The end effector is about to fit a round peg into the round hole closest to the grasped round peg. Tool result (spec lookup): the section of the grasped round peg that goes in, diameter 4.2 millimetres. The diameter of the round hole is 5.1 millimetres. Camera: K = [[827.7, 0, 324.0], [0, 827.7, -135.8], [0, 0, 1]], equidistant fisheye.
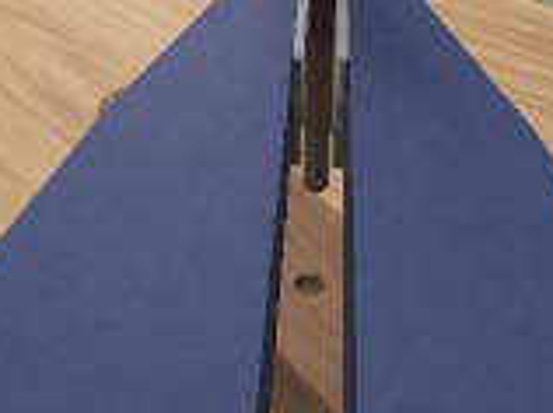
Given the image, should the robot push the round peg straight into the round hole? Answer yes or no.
Yes. It's lined up and straight, so guide it straight in.
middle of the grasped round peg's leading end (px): [315, 186]
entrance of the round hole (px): [310, 284]
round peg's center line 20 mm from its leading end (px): [319, 80]
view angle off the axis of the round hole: 44°
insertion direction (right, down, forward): [-0.03, 0.96, 0.29]
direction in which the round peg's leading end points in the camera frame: [-0.03, 0.96, 0.29]
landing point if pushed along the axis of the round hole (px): [312, 284]
